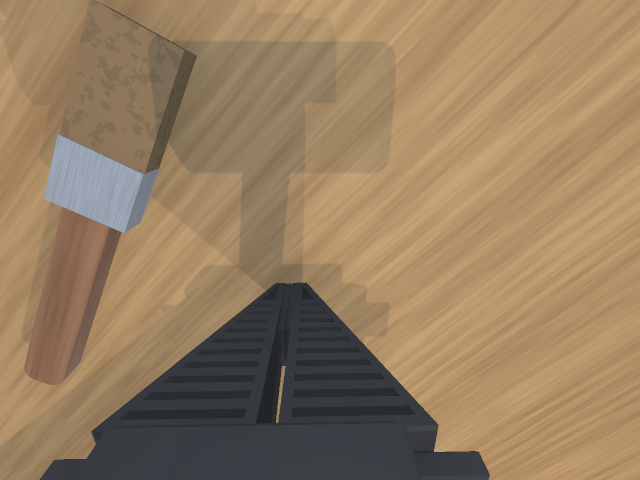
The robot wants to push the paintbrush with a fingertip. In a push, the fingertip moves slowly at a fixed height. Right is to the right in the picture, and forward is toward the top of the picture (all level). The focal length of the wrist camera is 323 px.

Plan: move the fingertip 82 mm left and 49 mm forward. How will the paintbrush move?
It slides, and turns counterclockwise by about 20° (seen from above).

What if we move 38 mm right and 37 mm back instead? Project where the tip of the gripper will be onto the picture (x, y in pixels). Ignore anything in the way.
(370, 362)

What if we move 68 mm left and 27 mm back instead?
(152, 348)
